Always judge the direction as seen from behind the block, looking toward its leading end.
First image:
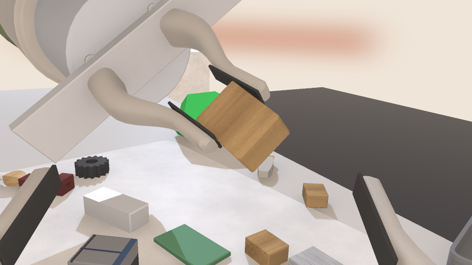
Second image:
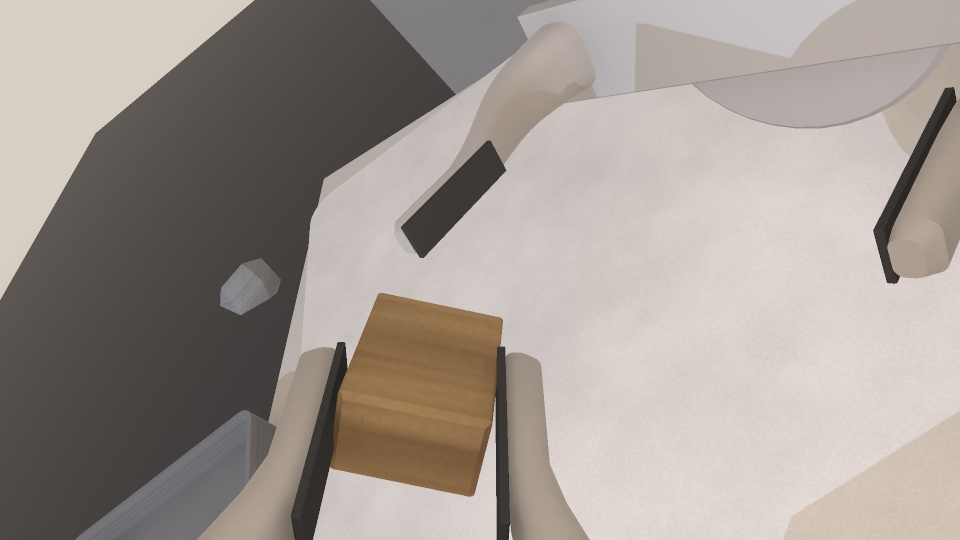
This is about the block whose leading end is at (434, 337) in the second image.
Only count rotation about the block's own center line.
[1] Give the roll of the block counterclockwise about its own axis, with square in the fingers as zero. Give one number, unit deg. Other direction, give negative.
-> -9

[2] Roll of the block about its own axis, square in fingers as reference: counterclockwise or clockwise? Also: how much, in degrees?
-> 9° clockwise
